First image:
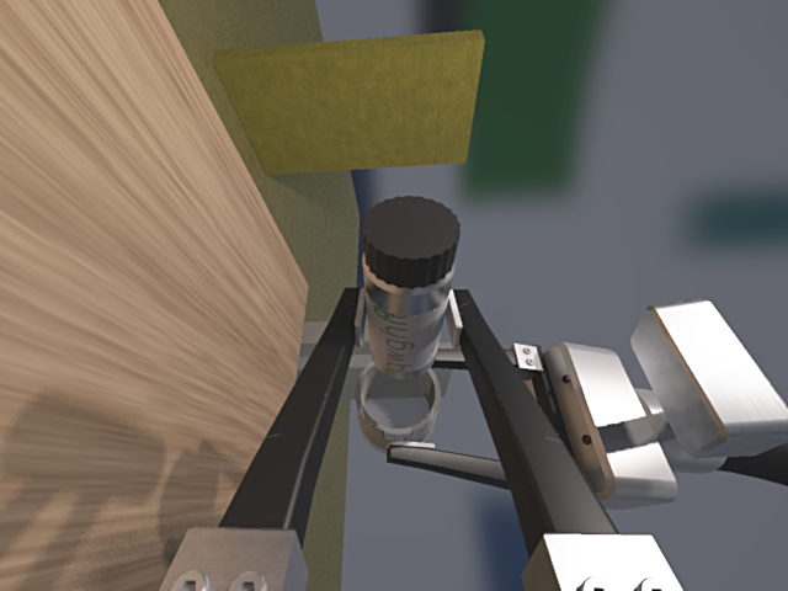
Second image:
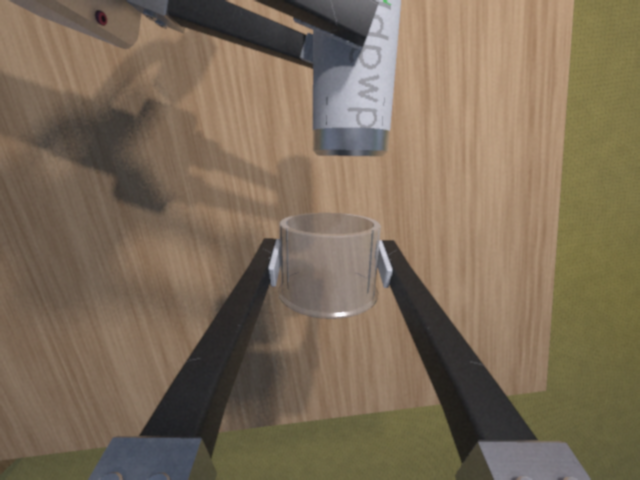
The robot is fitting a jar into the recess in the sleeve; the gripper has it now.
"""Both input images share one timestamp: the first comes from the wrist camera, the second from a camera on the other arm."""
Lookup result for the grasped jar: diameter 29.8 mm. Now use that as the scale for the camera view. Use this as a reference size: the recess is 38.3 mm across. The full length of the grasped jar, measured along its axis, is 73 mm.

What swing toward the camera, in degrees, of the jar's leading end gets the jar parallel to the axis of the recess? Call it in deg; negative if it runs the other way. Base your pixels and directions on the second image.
0
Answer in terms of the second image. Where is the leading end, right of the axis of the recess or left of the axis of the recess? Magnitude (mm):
7 mm right
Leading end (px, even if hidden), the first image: (403, 351)
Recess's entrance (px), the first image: (397, 390)
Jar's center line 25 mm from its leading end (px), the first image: (405, 320)
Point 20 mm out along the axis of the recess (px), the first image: (398, 372)
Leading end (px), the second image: (349, 156)
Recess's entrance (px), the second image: (329, 222)
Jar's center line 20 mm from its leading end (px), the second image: (352, 100)
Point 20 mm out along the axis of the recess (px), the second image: (331, 175)
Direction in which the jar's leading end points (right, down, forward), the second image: [-0.01, 0.96, 0.29]
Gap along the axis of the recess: 28 mm
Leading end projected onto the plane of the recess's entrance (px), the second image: (346, 223)
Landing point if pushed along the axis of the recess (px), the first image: (401, 377)
